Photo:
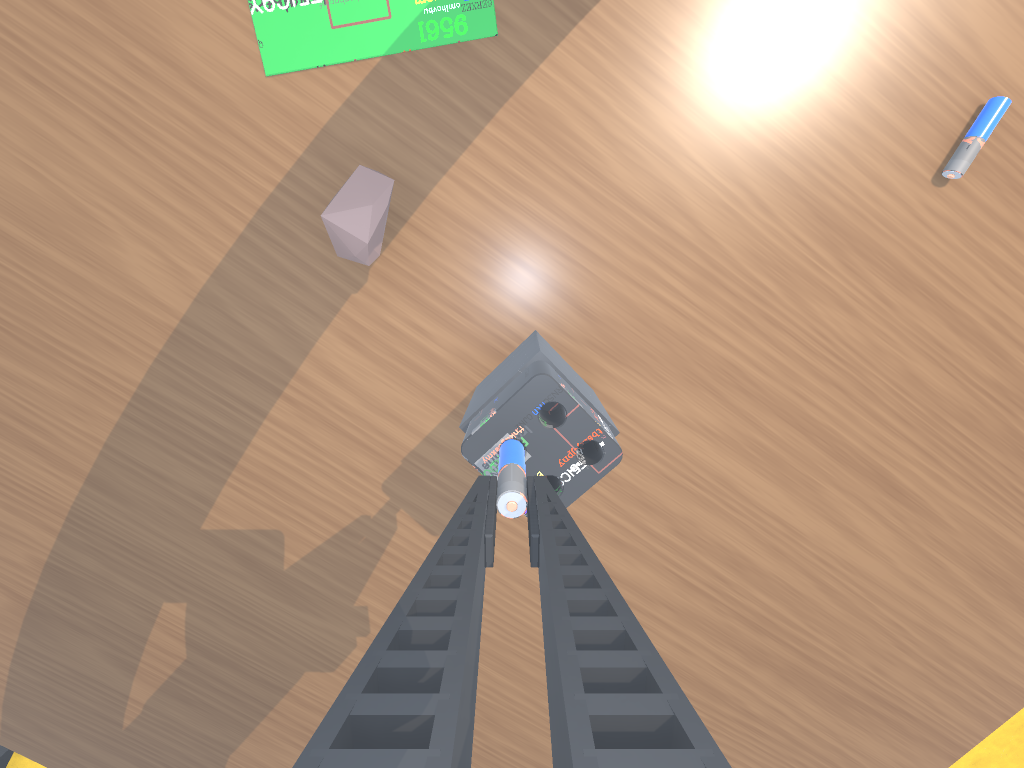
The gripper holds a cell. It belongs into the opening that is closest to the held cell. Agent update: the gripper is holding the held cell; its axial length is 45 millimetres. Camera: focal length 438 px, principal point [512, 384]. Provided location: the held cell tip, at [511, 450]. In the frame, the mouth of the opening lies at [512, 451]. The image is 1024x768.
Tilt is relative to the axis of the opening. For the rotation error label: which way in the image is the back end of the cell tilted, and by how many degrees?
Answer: Right, 1.6°
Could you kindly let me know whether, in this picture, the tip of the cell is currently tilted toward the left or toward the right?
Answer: The tip is tilted toward the left.
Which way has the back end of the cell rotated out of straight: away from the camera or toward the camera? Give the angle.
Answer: Away from the camera, 1.6°
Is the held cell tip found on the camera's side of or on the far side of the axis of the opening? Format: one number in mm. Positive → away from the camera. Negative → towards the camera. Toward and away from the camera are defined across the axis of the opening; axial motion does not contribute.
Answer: -3.7
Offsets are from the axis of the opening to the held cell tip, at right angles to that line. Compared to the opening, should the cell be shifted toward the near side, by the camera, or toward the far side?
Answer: Toward the far side, 3.7 mm.
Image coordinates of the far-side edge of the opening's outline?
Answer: [511, 463]
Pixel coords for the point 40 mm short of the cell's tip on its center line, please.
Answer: [511, 498]
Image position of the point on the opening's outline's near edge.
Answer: [513, 439]
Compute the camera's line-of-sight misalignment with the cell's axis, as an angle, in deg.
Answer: 23.8 degrees
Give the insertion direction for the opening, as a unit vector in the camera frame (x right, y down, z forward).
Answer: [0.03, -0.23, 0.97]
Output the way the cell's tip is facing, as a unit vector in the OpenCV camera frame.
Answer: [0.00, -0.26, 0.97]
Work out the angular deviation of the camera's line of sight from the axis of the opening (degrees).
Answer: 22.3 degrees
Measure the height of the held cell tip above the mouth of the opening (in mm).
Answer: 8.0 mm
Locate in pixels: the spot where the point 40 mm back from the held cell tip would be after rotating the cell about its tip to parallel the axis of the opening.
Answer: [508, 495]
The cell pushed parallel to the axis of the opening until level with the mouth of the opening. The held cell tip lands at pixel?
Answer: [512, 443]
